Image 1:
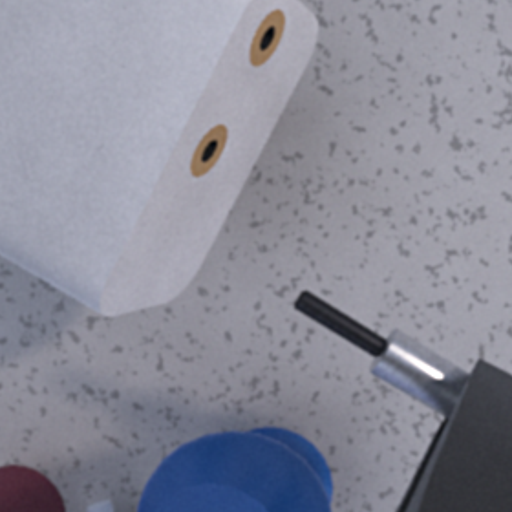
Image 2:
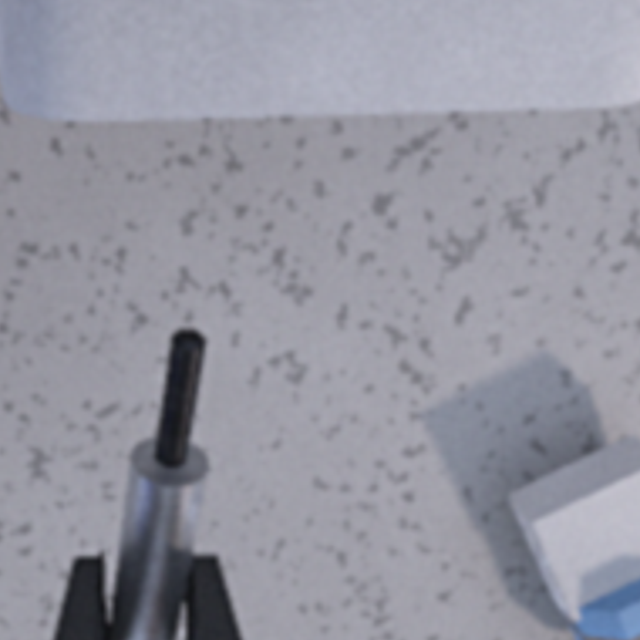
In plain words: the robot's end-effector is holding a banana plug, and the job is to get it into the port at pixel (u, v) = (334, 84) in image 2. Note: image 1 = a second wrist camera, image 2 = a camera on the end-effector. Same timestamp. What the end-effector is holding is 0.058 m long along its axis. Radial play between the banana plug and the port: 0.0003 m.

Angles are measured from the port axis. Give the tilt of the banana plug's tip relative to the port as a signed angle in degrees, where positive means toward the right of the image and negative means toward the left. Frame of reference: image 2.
+7°

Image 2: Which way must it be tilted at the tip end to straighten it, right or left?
left

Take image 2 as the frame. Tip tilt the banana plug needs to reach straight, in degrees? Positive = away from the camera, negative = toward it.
+10°

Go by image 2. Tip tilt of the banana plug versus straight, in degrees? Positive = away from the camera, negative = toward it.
-10°

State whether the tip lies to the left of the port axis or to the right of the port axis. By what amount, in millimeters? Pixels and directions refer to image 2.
13.8 mm left

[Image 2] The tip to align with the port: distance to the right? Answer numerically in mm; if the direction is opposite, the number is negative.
13.8

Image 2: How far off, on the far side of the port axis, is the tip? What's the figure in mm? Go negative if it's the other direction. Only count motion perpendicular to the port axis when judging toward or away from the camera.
-4.4

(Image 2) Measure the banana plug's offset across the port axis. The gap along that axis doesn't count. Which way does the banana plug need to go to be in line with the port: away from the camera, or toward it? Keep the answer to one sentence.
It needs to go away from the camera.
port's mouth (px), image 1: [209, 150]
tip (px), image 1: [297, 297]
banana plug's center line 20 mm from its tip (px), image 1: [392, 355]
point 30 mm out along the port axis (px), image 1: [356, 238]
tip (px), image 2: [189, 334]
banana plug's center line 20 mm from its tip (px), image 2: [167, 473]
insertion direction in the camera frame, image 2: [0.01, -0.86, -0.50]
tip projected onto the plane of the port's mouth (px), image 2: [196, 90]
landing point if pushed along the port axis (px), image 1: [169, 221]
